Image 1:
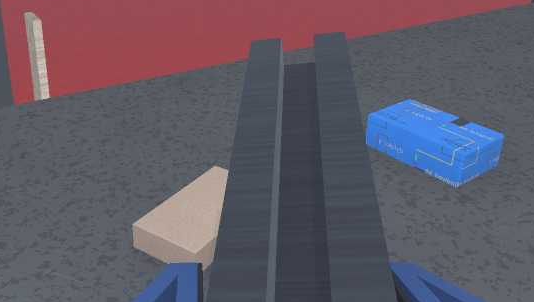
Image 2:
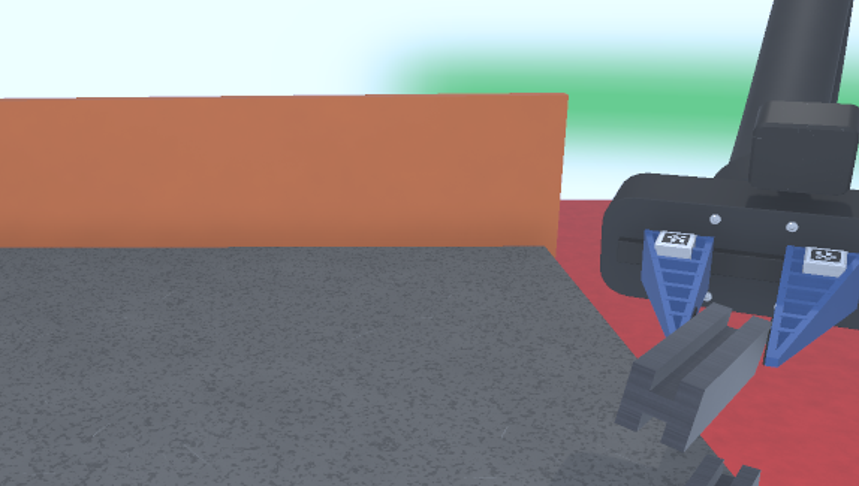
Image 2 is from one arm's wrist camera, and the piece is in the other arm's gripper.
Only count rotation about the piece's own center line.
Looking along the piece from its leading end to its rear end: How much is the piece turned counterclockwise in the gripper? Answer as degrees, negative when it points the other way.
-10

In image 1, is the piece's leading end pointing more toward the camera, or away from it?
away

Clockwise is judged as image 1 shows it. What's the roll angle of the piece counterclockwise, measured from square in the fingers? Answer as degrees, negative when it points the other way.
10
